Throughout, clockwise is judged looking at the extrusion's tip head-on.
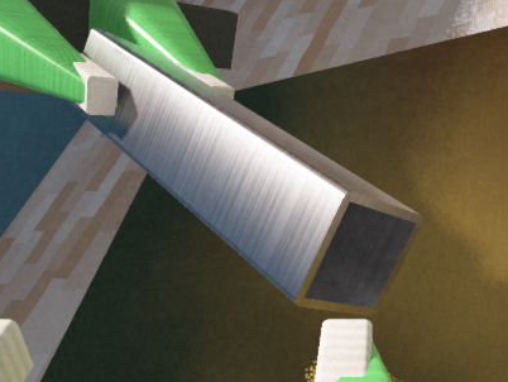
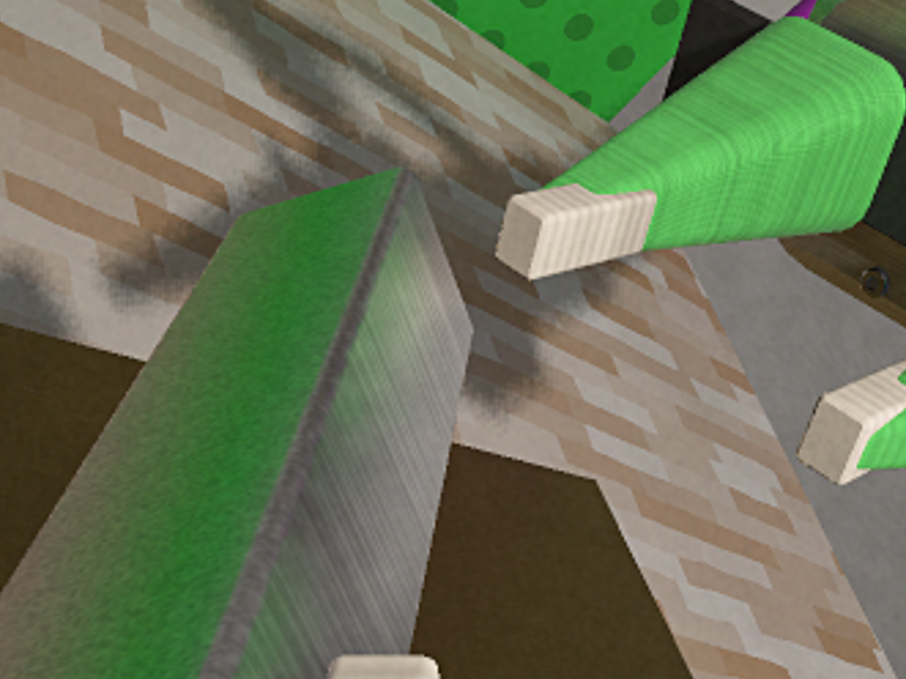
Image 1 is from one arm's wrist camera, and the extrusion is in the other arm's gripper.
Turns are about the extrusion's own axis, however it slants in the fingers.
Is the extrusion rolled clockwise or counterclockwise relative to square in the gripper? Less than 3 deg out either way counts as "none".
Clockwise

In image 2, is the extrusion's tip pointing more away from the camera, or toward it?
Away
